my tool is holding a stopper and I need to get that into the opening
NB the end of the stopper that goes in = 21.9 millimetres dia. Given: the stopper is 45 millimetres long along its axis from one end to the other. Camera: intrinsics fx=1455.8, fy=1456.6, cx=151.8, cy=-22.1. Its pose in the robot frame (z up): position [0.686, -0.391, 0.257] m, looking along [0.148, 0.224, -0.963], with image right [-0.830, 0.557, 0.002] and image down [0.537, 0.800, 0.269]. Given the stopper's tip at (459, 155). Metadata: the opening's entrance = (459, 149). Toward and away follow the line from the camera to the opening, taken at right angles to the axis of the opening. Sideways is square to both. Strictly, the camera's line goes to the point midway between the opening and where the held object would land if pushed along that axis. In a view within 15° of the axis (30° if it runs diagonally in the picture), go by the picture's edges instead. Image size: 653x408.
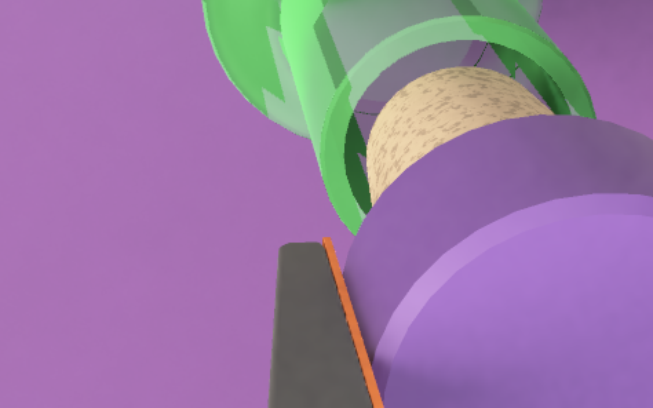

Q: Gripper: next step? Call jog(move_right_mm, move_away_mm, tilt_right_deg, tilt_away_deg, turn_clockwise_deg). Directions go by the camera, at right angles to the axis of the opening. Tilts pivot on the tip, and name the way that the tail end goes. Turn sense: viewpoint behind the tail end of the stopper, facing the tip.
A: jog(0.2, 0.0, 0, 0, 0)

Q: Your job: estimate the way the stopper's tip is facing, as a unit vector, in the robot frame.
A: [0.00, 0.00, -1.00]

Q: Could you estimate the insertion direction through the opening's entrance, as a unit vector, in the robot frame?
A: [0.00, 0.00, -1.00]

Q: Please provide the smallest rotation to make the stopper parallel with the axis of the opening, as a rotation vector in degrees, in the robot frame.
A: [0, 0, 0]

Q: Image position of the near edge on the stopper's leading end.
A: (418, 78)

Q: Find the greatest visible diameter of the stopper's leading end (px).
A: 189

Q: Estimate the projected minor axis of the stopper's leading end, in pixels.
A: 171

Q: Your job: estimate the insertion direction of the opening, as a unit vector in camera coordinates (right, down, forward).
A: [0.00, -0.27, 0.96]

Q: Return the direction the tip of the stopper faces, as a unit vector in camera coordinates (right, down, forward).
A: [0.00, -0.27, 0.96]

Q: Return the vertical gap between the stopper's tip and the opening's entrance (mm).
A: 1.3

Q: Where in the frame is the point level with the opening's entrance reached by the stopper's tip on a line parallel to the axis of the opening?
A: (457, 150)
